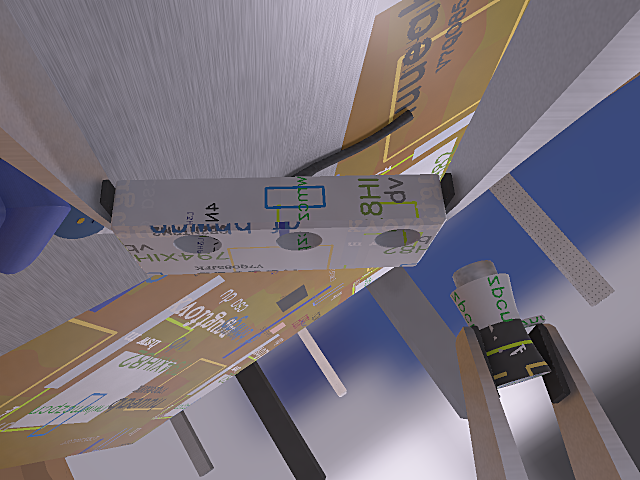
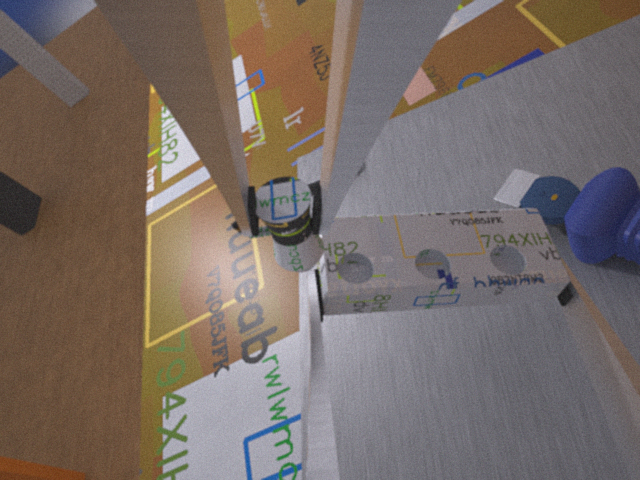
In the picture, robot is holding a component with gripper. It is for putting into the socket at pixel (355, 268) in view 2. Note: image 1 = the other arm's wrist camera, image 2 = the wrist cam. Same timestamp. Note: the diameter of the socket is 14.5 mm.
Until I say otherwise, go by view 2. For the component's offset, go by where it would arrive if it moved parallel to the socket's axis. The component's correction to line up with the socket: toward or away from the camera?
Away
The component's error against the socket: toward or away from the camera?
Toward
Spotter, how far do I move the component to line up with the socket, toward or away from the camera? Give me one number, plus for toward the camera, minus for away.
-6.1 mm
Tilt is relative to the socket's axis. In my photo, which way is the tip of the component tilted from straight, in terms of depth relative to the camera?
Away from the camera
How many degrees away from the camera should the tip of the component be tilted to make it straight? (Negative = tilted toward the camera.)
-4°
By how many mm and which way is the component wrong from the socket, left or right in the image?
20.4 mm left
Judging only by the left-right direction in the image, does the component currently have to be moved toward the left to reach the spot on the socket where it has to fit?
No
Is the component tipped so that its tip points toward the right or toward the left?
Its tip points toward the right.
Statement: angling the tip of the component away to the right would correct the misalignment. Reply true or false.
false
